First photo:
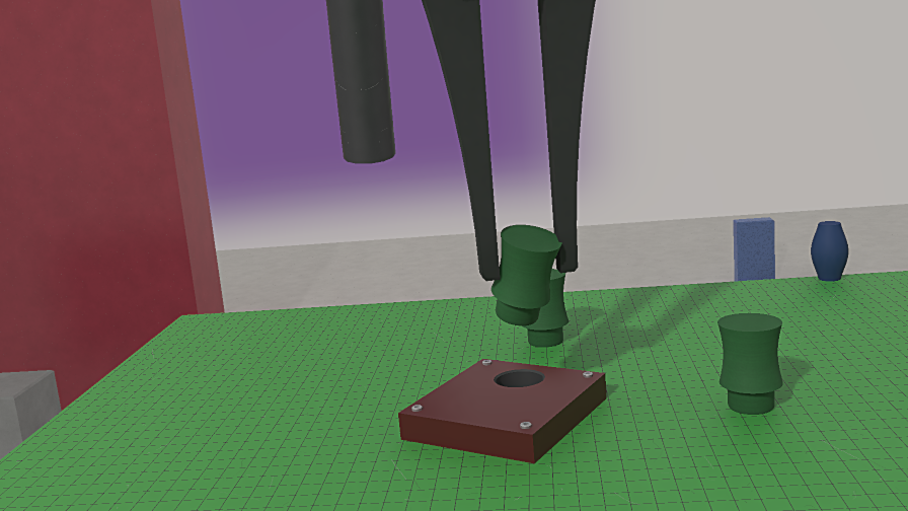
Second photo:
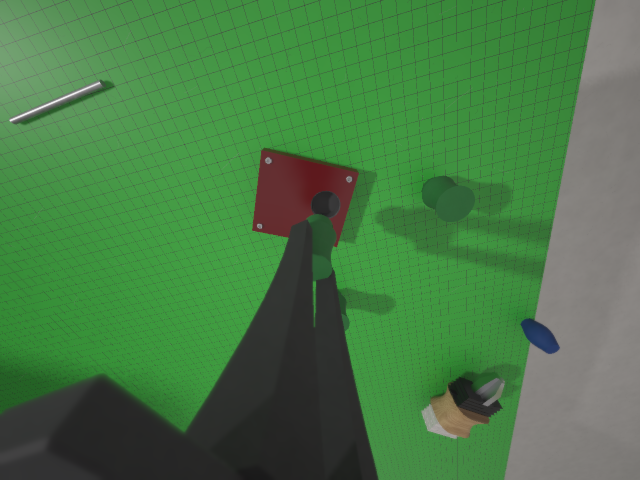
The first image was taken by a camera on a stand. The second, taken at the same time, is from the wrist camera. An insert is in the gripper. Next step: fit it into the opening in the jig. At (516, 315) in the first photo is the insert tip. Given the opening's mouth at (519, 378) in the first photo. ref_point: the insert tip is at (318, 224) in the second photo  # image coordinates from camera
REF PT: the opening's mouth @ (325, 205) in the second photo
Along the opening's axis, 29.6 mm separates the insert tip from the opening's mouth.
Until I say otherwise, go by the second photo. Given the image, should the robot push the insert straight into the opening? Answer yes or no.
No. Swing the insert's tail end 9.7° right and 16.0° closer to the camera, pivoting on its tip. Move the insert 5.4 mm right and 2.1 mm closer to the camera. Then guide it straight in.
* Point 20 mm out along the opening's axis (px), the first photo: (515, 333)
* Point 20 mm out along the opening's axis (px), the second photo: (326, 215)
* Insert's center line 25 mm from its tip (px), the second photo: (312, 253)
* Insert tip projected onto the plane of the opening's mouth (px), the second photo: (318, 208)
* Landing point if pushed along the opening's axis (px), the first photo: (521, 382)
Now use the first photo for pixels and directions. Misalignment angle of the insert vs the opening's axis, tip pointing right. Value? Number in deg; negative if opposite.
-13.1
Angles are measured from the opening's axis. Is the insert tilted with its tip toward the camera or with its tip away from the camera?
It's tilted 13.3° with its tip away from the camera.
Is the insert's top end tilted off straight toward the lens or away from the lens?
Toward the lens, 13.3 degrees.
